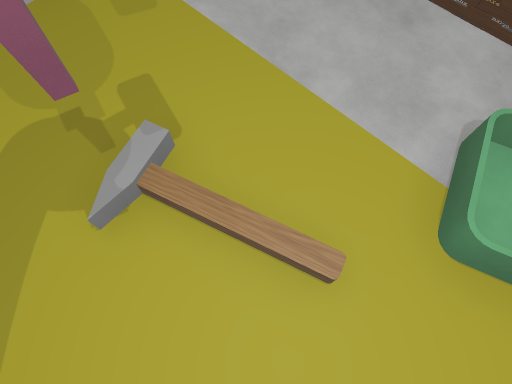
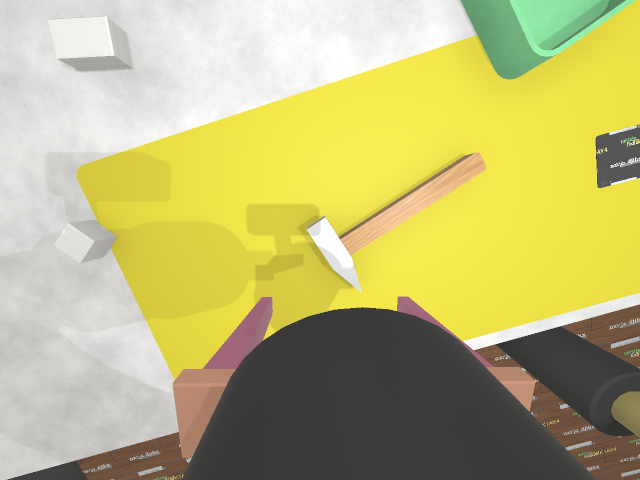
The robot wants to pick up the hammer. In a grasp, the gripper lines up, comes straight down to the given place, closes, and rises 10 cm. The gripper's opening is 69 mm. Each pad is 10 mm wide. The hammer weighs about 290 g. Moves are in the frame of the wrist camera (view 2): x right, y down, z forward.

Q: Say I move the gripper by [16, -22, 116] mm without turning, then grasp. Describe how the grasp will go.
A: It's held firmly, and lifts cleanly.

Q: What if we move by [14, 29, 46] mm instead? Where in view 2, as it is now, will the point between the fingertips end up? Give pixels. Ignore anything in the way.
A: [349, 326]

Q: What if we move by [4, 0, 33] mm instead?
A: [337, 291]
